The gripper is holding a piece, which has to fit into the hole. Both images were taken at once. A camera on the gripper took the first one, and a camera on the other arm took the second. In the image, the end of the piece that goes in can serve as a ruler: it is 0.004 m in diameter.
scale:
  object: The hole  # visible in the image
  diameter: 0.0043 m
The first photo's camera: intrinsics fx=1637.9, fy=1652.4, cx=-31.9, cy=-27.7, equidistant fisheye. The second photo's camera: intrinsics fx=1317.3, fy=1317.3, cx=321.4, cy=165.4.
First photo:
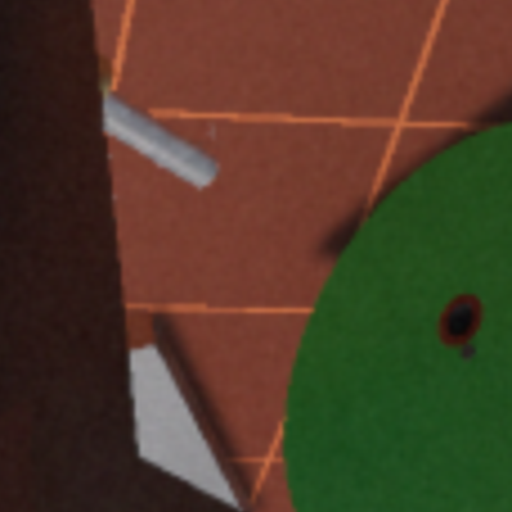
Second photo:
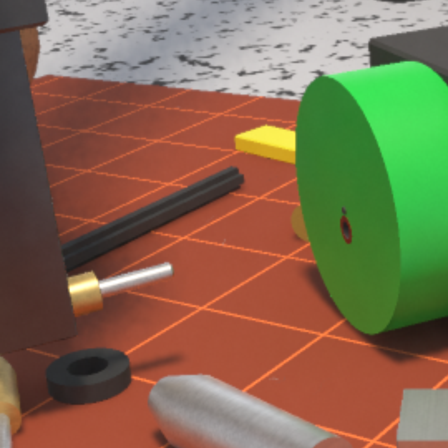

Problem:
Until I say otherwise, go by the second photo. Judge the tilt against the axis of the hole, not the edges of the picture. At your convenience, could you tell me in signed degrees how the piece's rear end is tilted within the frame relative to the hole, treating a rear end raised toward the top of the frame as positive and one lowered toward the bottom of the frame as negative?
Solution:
-3°
